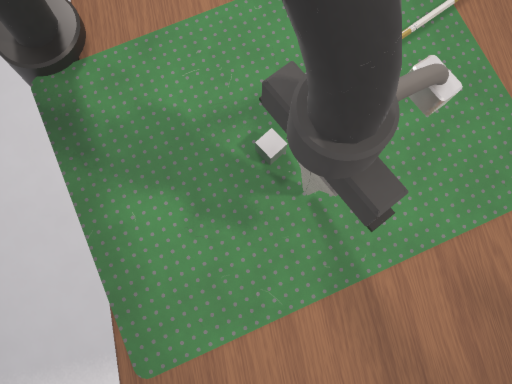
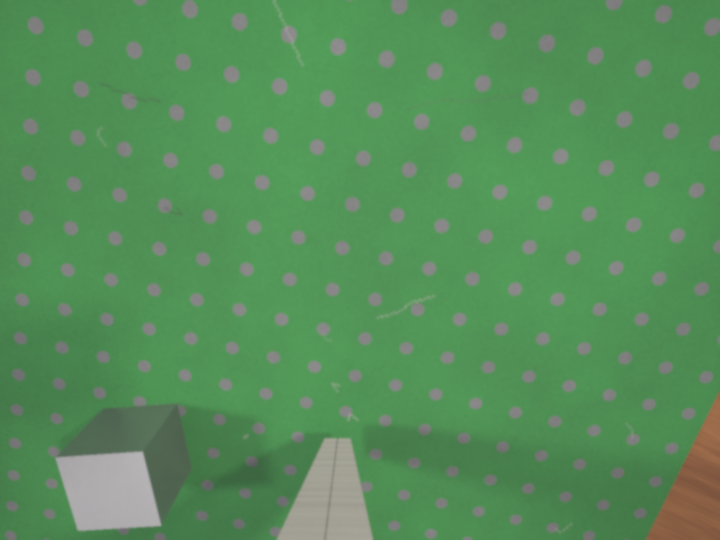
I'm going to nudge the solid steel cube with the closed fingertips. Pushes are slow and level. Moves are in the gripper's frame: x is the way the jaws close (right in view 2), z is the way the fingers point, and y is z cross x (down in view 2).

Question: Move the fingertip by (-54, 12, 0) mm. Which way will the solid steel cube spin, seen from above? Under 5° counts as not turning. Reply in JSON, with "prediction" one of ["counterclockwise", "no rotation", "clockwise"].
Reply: {"prediction": "clockwise"}
